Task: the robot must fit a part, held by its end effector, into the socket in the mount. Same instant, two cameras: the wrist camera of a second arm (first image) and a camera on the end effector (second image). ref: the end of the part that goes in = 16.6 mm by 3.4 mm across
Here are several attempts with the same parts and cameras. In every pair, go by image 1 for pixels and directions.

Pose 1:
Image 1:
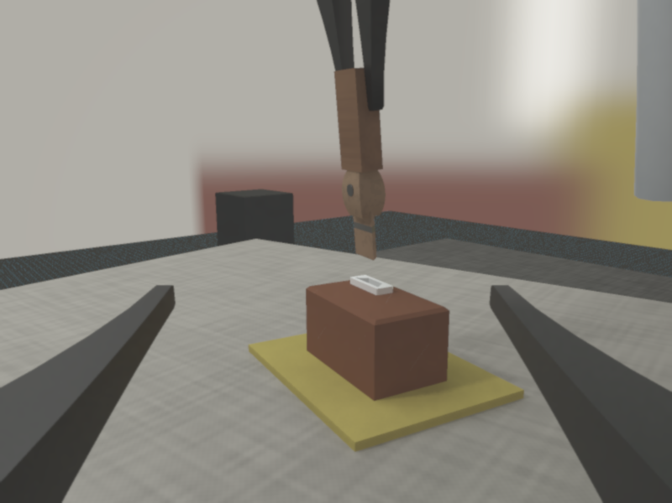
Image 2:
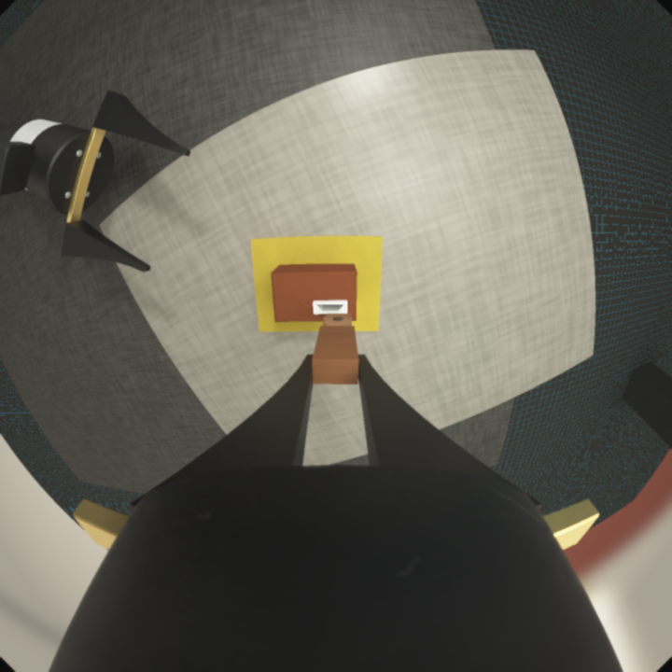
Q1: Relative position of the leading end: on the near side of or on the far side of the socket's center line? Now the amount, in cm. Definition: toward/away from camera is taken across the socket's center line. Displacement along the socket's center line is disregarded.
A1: 0.57 cm to the far side
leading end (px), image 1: (367, 256)
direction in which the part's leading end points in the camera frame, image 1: [0.08, 0.96, 0.27]
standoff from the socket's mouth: 1.12 cm

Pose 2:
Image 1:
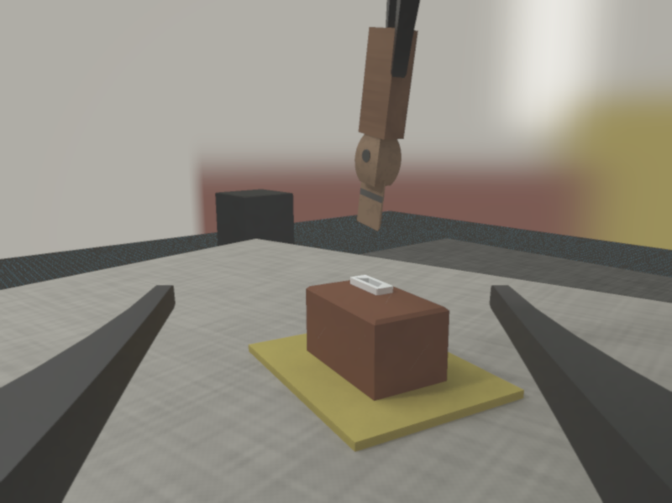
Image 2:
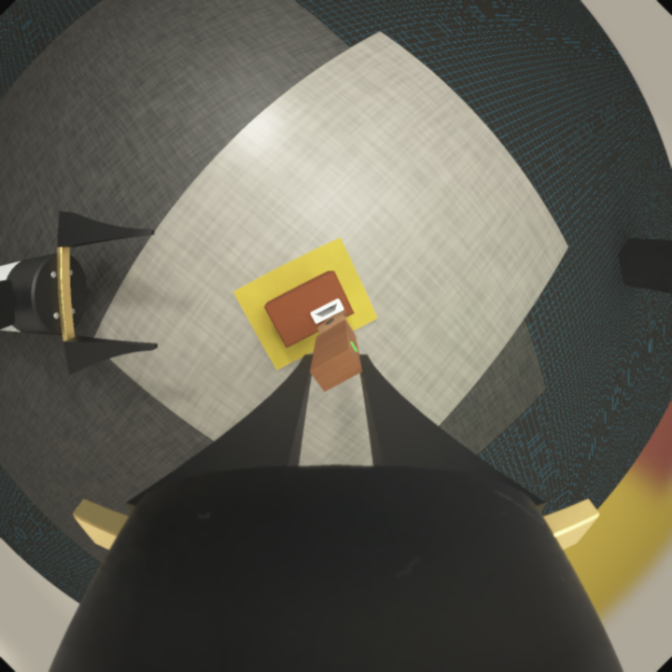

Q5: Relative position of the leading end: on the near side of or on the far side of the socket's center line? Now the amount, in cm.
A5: 0.24 cm to the far side
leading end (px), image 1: (370, 225)
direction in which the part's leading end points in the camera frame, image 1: [-0.09, 0.93, 0.35]
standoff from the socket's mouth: 2.71 cm

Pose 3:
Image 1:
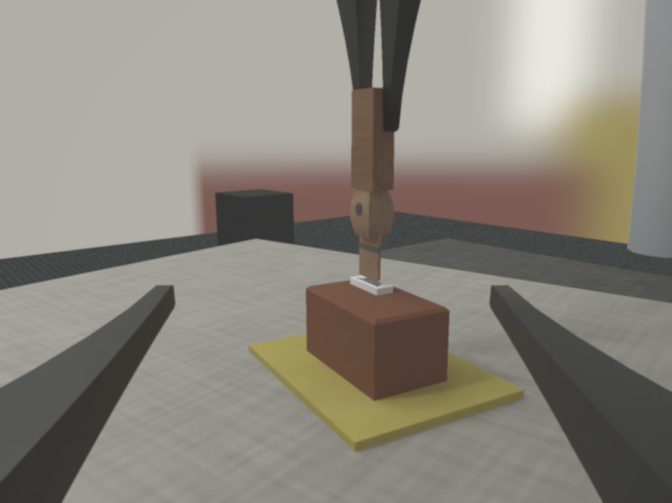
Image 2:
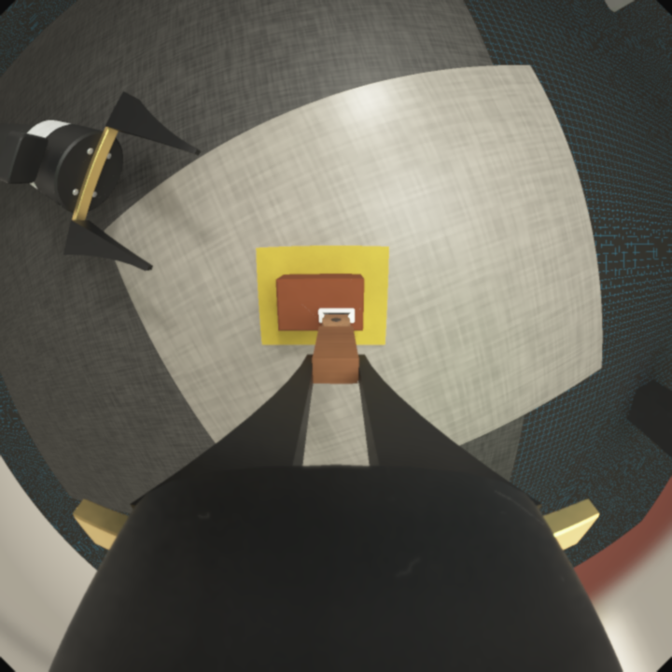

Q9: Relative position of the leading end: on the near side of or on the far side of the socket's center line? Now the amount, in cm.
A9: 0.02 cm to the near side
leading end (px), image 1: (371, 277)
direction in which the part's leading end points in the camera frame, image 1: [0.01, 0.98, 0.21]
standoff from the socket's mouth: 0.19 cm
